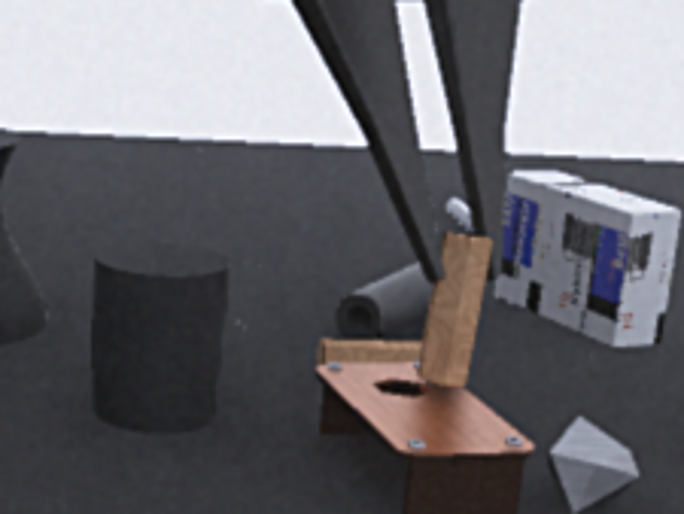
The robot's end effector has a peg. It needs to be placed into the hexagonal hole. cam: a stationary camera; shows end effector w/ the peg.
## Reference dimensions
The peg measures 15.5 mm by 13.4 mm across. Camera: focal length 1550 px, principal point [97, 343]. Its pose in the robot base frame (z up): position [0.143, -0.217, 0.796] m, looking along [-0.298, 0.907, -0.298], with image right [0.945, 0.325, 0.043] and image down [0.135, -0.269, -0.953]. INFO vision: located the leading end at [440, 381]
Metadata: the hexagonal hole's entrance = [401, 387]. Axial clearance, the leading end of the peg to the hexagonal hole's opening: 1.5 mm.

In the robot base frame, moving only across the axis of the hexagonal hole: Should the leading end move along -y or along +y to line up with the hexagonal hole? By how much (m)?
Can't tell exactly from this view: probably between 0.0150 m -y and 0.0030 m -y. I'd look again from closer, or from another side.
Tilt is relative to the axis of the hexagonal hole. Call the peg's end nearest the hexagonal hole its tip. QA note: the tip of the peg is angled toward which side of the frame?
Left
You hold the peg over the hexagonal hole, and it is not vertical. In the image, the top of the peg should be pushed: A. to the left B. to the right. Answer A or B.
A
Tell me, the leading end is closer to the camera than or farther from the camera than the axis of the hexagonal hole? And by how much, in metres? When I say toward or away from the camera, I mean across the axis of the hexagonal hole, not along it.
Can't tell exactly from this view: probably between 0.0060 m closer and 0.0070 m farther. I'd look again from closer, or from another side.
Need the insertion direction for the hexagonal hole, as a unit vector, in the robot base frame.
[0.00, 0.00, -1.00]
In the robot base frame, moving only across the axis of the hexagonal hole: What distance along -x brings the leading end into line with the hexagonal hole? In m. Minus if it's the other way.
0.0103
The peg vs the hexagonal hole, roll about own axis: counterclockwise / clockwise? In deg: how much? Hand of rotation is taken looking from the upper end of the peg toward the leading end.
15° clockwise
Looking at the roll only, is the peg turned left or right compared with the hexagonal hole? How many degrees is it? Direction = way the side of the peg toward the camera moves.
15° left
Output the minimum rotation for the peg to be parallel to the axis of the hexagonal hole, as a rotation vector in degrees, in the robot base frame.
[12, -3, 0]
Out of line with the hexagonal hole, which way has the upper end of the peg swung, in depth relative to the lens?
Away from the lens
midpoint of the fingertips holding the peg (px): [465, 280]
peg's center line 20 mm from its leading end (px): [452, 316]
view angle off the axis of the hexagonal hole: 72°
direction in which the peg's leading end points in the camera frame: [-0.16, 0.98, 0.12]
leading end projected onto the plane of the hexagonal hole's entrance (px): [439, 386]
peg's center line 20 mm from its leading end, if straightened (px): [447, 317]
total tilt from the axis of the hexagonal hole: 12°
